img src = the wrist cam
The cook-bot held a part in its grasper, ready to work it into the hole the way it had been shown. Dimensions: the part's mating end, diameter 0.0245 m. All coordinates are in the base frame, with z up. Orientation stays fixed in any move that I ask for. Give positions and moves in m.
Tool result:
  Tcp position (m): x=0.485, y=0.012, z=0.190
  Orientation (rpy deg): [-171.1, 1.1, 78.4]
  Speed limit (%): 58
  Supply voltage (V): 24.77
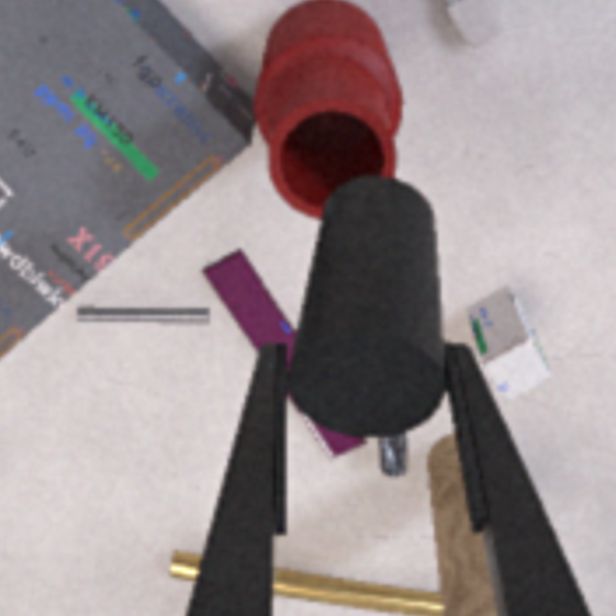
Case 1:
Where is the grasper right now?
x=0.485, y=0.012, z=0.190
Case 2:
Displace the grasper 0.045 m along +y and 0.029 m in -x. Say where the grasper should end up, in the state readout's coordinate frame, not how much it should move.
x=0.456, y=0.057, z=0.190
